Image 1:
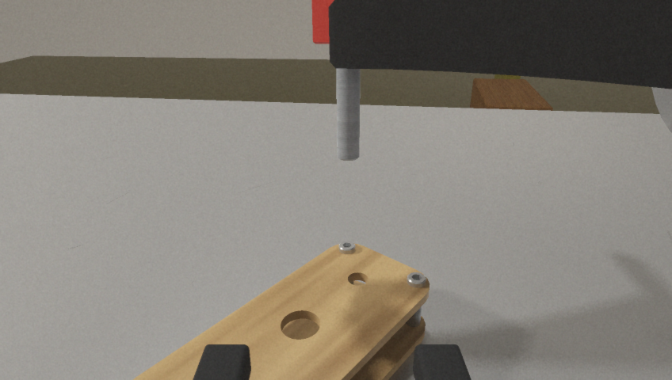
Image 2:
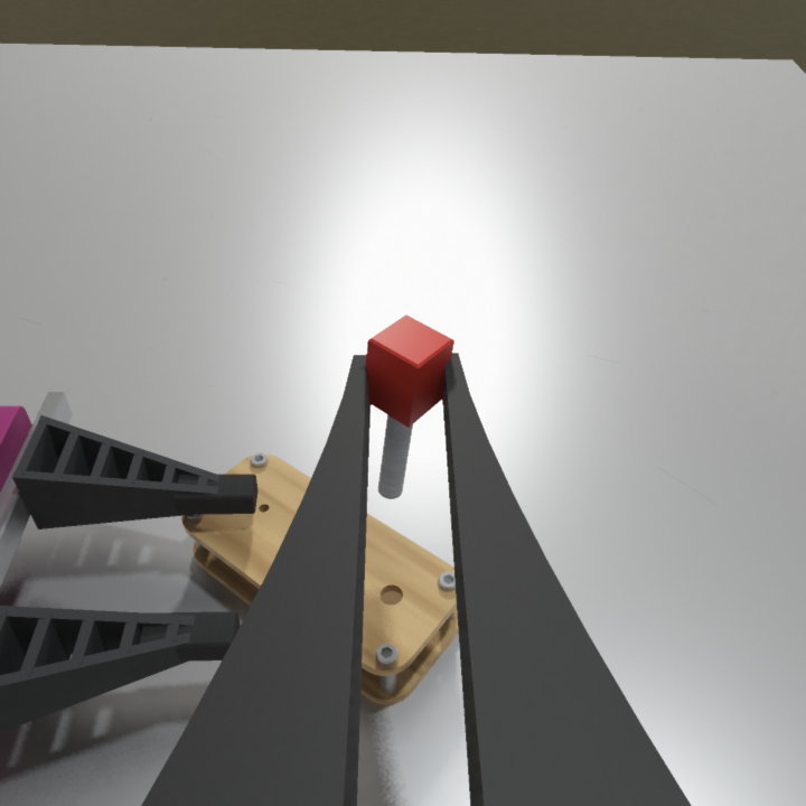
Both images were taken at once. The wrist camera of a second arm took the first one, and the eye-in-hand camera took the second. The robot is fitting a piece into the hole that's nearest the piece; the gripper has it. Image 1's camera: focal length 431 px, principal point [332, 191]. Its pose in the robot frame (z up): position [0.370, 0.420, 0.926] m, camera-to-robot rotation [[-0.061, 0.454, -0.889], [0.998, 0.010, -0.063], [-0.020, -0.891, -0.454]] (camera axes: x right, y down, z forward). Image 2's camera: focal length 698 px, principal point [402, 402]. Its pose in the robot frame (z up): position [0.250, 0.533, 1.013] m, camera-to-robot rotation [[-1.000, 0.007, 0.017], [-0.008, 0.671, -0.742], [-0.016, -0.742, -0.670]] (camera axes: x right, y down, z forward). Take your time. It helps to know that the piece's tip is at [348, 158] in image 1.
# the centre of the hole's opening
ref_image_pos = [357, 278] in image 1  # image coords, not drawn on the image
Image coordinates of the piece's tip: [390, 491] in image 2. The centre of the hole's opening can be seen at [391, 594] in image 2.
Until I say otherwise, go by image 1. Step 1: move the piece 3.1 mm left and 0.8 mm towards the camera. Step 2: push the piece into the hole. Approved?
No. That move goes the wrong way. Swing the piece's tail end 7 degrees towards the camera, pivoting on its tip. Shift the piece 3.1 mm right and 0.8 mm towards the camera. Then slide it straight in.
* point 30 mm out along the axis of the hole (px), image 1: [358, 197]
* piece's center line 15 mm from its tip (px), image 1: [348, 105]
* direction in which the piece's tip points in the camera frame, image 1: [0.01, 0.94, 0.34]
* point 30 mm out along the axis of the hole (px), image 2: [388, 530]
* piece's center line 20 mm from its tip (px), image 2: [398, 435]
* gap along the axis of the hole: 42.2 mm
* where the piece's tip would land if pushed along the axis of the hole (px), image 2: [394, 585]
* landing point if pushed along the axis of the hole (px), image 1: [348, 277]

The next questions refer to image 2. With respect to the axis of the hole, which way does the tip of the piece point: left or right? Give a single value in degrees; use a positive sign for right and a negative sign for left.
-7

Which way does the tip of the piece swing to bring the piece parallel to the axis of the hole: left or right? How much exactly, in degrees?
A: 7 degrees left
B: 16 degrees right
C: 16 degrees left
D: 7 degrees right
D
